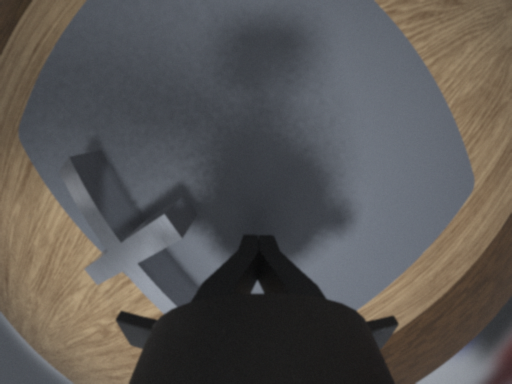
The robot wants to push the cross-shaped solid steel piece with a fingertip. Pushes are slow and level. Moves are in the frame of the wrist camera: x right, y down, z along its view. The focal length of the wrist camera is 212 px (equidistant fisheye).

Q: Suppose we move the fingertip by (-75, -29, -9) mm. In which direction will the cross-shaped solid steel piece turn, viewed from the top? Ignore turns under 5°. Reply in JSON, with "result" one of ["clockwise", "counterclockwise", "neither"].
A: {"result": "counterclockwise"}

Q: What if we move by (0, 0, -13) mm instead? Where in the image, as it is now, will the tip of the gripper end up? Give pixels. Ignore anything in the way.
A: (258, 256)
